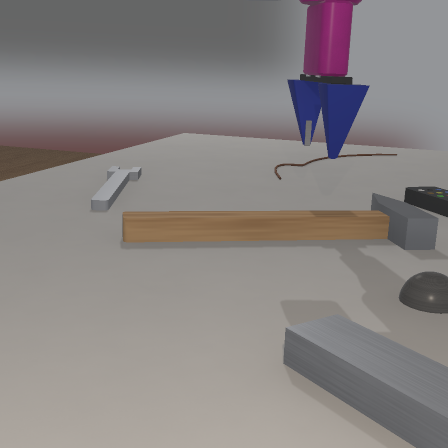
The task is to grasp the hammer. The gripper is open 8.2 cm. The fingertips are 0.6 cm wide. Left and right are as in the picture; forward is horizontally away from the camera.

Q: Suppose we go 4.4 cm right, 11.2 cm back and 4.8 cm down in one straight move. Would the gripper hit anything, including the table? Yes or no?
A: No
